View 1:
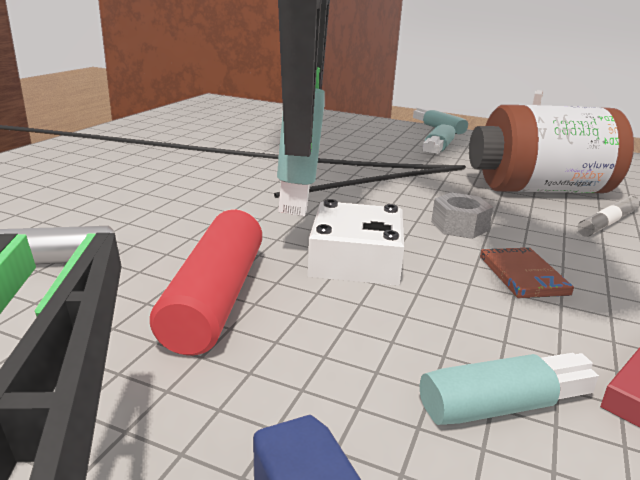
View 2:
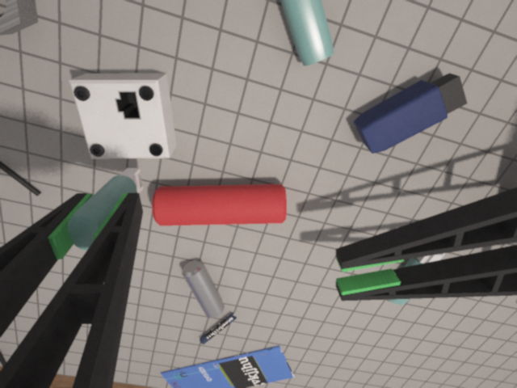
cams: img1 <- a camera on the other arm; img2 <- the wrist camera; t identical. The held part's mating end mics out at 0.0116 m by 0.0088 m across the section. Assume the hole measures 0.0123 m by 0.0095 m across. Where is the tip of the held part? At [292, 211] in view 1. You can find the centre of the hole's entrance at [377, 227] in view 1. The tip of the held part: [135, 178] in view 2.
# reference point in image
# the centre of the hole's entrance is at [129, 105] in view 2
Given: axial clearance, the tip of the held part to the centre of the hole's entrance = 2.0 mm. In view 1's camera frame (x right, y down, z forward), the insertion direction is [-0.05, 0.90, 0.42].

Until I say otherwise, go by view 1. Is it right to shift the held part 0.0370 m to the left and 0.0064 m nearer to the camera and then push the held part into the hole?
Not yet. That move goes the wrong way. Tilt the held part's rear end 4 deg to the left, pivoting on its leading end. Move the held part 0.0370 m to the right and 0.0064 m nearer to the camera. Then slide it straight in.
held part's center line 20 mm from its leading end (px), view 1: [297, 168]
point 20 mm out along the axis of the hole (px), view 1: [381, 183]
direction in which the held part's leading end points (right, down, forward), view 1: [-0.12, 0.91, 0.40]
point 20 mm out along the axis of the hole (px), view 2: [114, 117]
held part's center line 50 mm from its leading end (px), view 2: [88, 229]
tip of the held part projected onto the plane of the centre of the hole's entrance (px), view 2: [136, 176]
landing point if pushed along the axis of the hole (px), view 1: [292, 216]
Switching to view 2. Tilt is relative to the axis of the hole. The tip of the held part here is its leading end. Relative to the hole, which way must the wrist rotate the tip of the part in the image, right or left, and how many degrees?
Left, 2 degrees
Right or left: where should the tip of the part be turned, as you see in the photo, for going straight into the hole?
left
